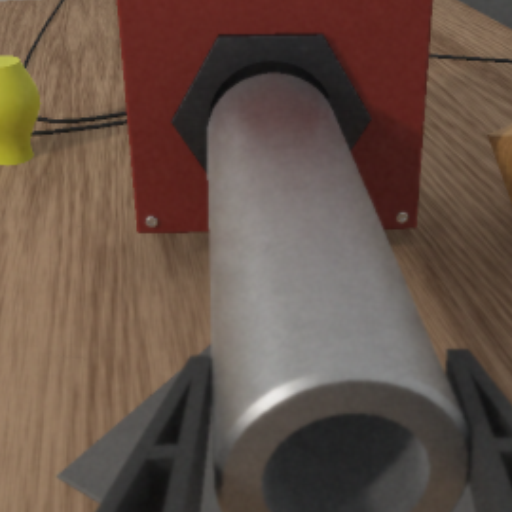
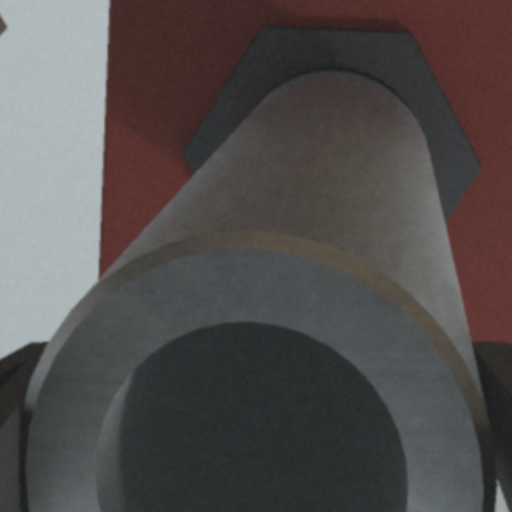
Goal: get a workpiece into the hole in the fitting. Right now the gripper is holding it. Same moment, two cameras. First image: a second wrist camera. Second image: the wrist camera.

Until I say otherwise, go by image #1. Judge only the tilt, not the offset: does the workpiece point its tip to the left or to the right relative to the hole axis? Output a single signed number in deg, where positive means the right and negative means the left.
-4
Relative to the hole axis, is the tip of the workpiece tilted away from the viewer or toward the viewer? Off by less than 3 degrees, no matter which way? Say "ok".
ok
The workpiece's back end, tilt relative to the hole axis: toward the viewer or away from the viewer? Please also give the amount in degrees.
0 degrees
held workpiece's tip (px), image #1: x=272, y=135
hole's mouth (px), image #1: x=271, y=121
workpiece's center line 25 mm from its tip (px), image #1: x=279, y=169
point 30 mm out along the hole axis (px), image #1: x=273, y=160
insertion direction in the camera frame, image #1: [-0.02, -0.40, 0.91]
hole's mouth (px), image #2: x=331, y=159
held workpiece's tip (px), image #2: x=332, y=169
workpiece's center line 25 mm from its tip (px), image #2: x=325, y=194
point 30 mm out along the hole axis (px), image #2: x=333, y=188
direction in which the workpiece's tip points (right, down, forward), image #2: [0.11, 0.00, 0.99]
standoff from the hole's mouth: 11.3 mm
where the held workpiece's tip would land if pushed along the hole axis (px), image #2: x=331, y=159
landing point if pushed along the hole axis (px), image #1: x=271, y=121
